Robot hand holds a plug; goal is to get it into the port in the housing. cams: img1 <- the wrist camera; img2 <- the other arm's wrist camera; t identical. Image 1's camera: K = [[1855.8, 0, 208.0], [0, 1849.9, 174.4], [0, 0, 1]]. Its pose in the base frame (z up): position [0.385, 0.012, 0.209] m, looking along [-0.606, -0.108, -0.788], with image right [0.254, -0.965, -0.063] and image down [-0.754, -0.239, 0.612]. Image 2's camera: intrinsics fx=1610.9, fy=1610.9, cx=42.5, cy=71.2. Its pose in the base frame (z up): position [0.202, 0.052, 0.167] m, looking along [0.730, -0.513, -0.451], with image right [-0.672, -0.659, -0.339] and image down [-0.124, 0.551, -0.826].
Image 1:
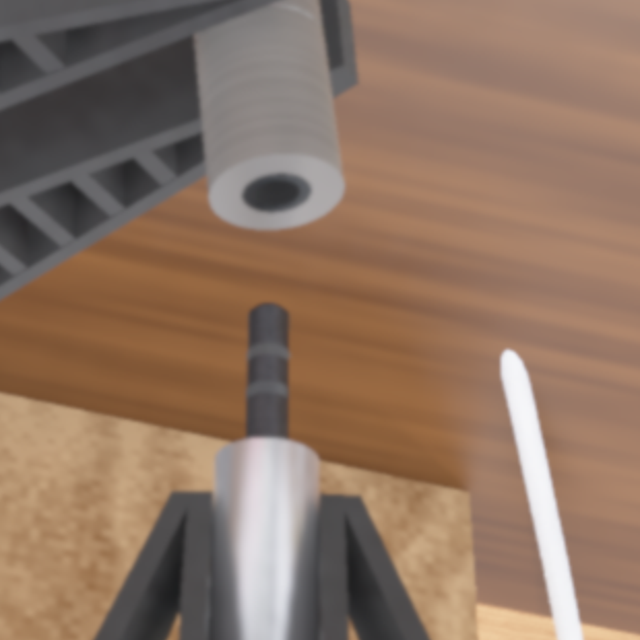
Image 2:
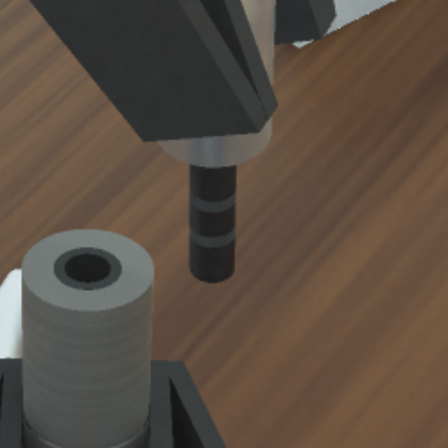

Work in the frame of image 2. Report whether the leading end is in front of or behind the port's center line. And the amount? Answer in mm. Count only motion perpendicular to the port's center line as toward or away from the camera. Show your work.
Image 2: leading end at (212, 272), port at (87, 268)
Image 1: leading end at (268, 309), port at (276, 192)
Let g be the gap along the axis, d the offset away from image 2's camera, and s the offset to the right in image 2
s ≈ 9.9 mm
In image 2 it looks -0.2 mm out along the axis: 0.79 g + 0.61 d - 0.03 s = -0.2
In image 1 it looks -1.8 mm across the axis (right is positive): 0.94 d + 0.33 s = -1.8
Solving: g = 4.3 mm, d = -5.4 mm
=> in front, 5.4 mm

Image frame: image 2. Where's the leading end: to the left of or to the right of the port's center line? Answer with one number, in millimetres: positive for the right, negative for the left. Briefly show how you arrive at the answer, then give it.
Leading end at (212, 272), port at (87, 268)
Gap along the axis ≈ 4.3 mm
Pushed straight in, it lands at (209, 315)
Its miss has a component of 123.4 px to the right
Scale that way ≈ 12.44 px/mm
Offset = 123.4 / 12.44 = 9.9 mm
=> 9.9

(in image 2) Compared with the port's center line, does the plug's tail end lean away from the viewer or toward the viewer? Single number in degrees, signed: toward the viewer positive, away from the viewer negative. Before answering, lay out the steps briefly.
If it were straight, the plug would be seen about 52° from end-on
It's seen about 47° from end-on
Its tail end leans 52 - 47 = 5° toward the viewer, so its leading end points away from the viewer
=> 5
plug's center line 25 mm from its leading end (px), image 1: (264, 591)
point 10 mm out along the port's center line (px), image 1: (288, 299)
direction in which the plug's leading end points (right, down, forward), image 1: [0.03, -0.83, 0.56]
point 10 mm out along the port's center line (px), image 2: (88, 167)
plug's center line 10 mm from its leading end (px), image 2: (212, 173)
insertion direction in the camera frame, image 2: [0.01, 0.86, 0.51]
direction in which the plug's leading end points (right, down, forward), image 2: [0.06, 0.81, 0.59]
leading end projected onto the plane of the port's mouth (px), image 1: (264, 266)

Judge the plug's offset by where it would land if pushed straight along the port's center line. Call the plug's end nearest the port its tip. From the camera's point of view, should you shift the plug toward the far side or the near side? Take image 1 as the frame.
The near side

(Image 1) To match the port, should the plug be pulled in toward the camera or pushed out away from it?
Pulled in
